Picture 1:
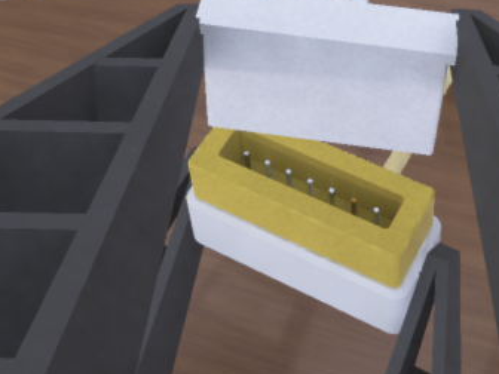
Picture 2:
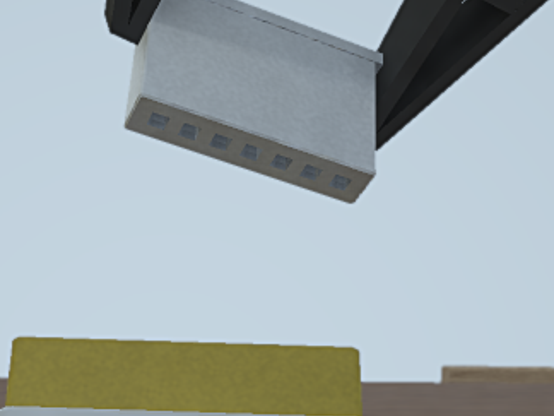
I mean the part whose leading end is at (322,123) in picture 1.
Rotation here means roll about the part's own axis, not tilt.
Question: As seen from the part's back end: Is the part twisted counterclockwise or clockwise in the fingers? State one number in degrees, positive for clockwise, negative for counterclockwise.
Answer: 7
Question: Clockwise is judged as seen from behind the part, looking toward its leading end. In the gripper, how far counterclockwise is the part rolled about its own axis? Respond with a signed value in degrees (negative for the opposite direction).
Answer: -7
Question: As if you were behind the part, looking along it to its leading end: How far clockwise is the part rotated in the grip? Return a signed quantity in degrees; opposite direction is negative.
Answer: 7
